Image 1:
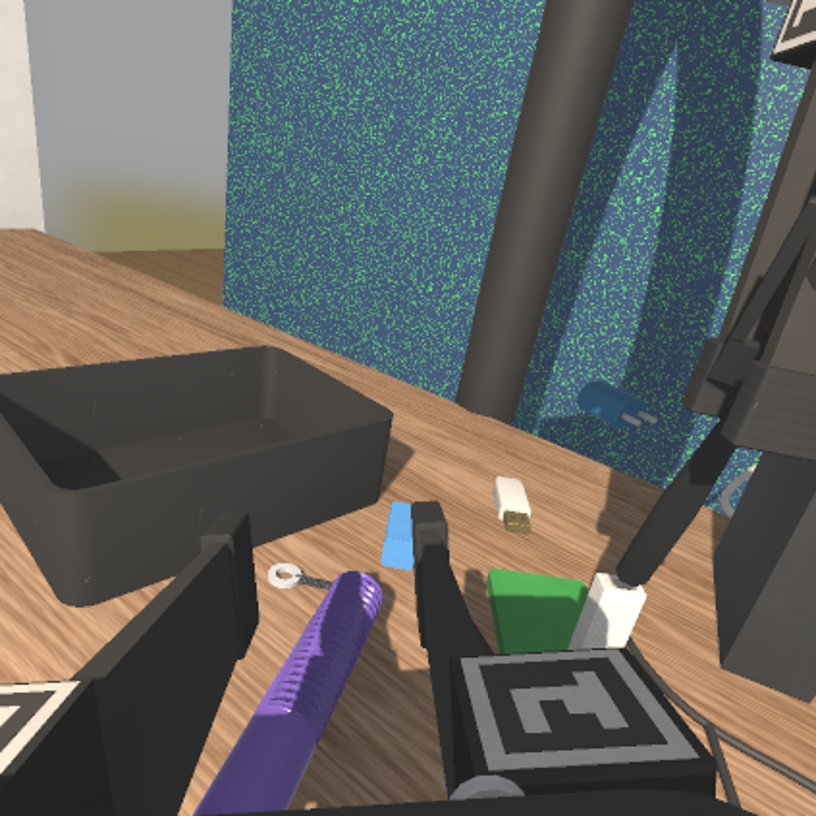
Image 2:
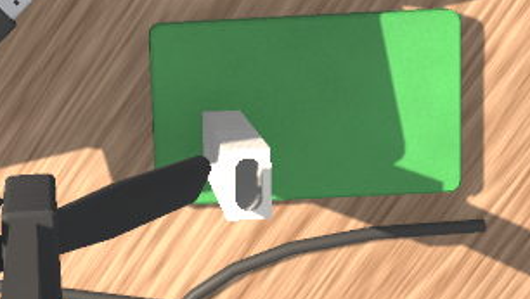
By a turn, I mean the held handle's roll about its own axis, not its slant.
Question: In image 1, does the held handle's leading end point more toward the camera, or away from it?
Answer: away

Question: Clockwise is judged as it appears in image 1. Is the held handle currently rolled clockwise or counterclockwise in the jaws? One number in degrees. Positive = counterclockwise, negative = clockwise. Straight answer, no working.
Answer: -28
